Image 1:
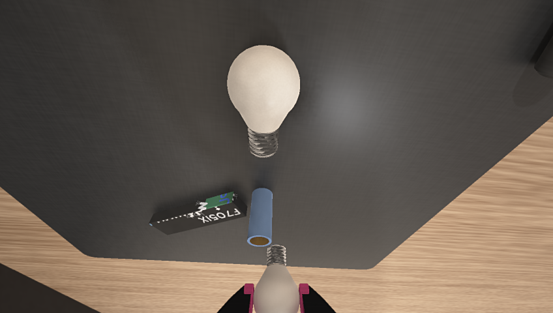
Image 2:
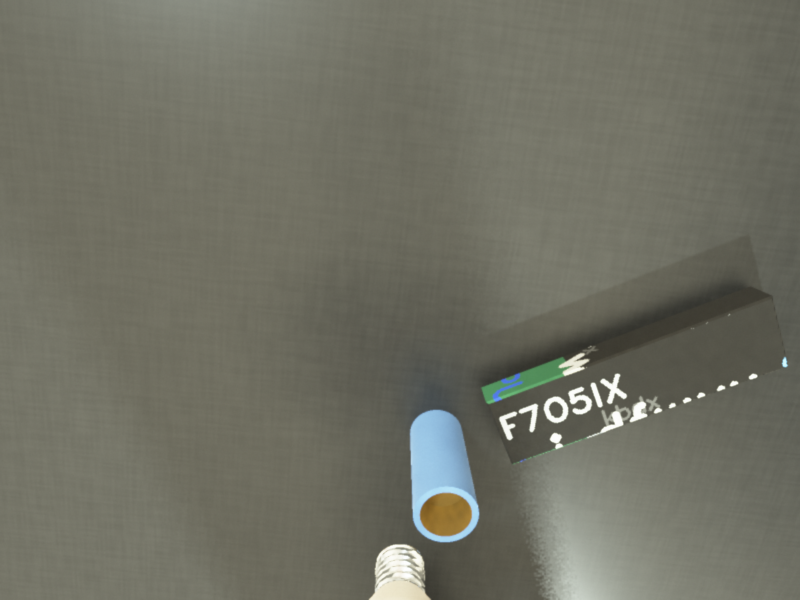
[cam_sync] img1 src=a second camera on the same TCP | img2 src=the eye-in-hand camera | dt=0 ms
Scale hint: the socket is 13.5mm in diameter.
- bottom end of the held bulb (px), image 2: x=399, y=562
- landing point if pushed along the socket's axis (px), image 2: x=399, y=539
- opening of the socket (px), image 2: x=445, y=514
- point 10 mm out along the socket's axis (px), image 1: x=258, y=256
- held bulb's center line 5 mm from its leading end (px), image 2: x=399, y=577
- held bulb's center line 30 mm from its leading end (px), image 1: x=276, y=304
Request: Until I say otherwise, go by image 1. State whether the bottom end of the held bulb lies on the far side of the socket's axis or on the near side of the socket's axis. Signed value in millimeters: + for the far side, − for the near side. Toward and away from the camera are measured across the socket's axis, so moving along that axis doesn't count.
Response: -8.1
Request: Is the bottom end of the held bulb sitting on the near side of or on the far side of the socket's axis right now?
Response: near side
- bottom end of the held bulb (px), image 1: x=276, y=248
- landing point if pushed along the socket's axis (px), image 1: x=276, y=236
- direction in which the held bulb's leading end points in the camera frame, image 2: [0.00, -0.29, 0.96]
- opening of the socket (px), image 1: x=259, y=241
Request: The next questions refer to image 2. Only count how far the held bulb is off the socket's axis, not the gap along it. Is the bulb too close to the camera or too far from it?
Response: Too far
